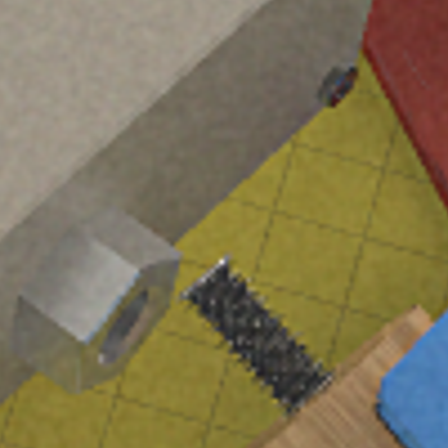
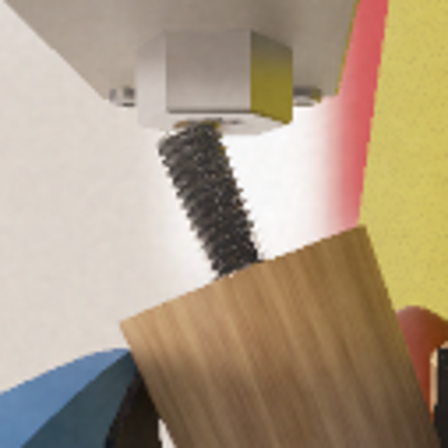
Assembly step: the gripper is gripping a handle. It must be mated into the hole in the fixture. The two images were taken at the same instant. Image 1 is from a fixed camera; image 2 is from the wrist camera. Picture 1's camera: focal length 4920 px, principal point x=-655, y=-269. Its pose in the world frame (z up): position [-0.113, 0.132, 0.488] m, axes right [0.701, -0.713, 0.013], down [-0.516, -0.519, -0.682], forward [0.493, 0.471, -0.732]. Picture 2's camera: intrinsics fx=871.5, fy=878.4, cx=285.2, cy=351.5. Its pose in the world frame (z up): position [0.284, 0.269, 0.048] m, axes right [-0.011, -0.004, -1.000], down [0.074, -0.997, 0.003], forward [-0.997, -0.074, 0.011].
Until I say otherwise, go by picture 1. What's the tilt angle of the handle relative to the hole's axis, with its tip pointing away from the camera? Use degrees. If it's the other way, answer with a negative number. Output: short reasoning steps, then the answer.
If it were straight, the handle would be seen about 74° from end-on
It's seen about 91° from end-on
Its tail end leans 91 - 74 = 17° away from the camera, so its tip points towards the camera
Final answer: -17
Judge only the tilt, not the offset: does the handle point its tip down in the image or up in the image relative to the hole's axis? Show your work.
Tip at x=201, y=275
20 mm back along its center line: x=329, y=417
If it were straight, that would be at x=351, y=383
The difference has a component of 40.3 px down in the image
At about 9.38 px/mm, that's 40.3 / 9.38 = 4.3 mm
Its tail end leans asin(4.3 / 20) = 12° that way, so its tip points up in the image
Final answer: Up
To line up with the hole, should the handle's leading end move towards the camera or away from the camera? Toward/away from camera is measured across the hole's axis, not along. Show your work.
Picture 1: tip at x=201, y=275, hole at x=129, y=325
Picture 2: tip at x=185, y=132, hole at x=214, y=125
Let g be the gap along the axis, d the offset away from picture 1's camera, and s the offset downward in picture 1
s ≈ -9.0 mm
In picture 1 it looks 3.1 mm out along the axis: 0.96 g + 0.29 d = 3.1
In picture 2 it looks -3.3 mm across the axis (right is positive): 0.77 d + 0.63 s = -3.3
Solving: g = 2.3 mm, d = 3.1 mm
Final answer: Towards
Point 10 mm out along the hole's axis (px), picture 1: x=203, y=379
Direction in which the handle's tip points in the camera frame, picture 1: [-0.65, -0.74, 0.18]
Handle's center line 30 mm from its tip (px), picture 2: x=282, y=377
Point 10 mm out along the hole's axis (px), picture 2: x=215, y=207
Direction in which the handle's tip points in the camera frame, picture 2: [-0.37, -0.93, -0.08]
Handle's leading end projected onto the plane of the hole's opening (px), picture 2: x=185, y=111
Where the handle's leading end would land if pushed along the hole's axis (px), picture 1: x=184, y=263
